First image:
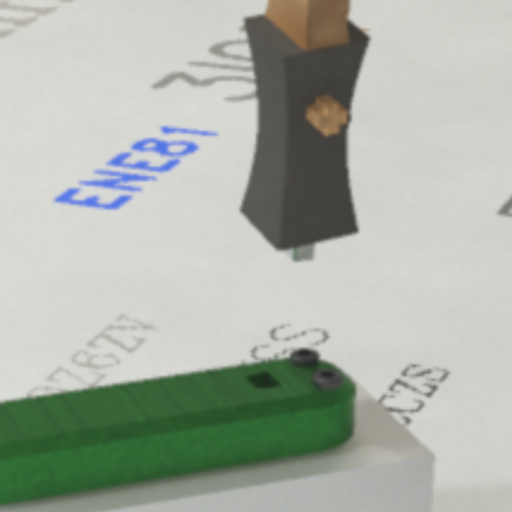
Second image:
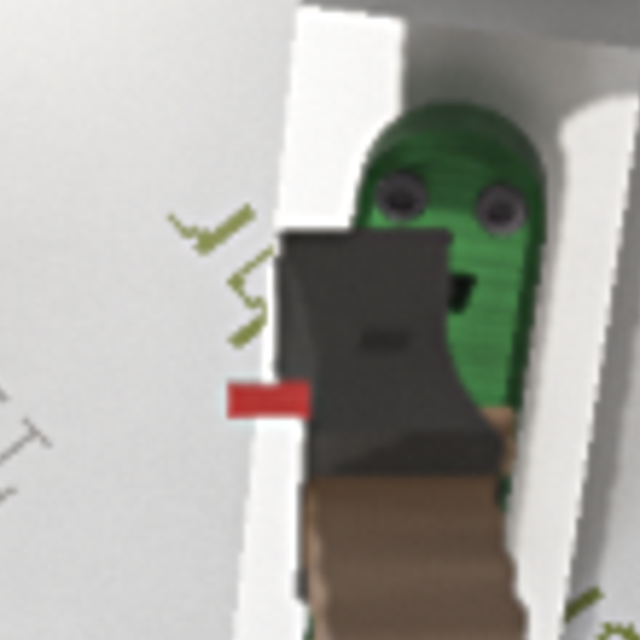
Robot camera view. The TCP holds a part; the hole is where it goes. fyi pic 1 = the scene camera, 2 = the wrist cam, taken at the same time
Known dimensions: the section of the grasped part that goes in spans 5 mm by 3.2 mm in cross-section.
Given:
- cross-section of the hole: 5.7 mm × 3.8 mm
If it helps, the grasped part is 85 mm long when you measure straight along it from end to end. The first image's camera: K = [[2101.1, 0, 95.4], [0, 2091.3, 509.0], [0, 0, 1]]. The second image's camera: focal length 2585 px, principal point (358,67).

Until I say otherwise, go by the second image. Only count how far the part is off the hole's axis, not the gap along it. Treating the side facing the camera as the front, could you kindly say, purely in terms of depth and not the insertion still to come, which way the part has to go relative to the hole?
Toward the back

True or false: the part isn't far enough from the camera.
True

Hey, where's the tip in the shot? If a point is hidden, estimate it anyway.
(355,271)

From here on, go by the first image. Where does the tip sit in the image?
(297,253)

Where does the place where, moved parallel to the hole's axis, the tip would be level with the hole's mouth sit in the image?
(295,355)

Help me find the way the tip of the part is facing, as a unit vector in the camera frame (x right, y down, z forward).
[0.02, 0.79, 0.61]

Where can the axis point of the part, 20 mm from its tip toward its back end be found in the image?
(302,125)

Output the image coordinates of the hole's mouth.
(263,380)

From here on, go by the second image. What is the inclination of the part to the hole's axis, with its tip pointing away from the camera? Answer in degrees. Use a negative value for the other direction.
-3

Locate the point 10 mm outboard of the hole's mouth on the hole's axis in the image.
(435,342)

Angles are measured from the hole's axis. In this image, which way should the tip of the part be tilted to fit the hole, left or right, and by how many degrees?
Right, 9 degrees

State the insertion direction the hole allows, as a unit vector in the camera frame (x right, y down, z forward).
[0.07, -0.33, 0.94]

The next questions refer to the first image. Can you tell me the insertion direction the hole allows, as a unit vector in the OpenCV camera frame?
[0.02, 0.88, 0.47]

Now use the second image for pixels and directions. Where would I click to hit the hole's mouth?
(440,290)

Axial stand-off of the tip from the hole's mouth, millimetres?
15.5 mm

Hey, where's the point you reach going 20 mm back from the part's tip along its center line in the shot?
(379,406)

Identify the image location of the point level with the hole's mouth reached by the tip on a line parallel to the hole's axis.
(370,194)
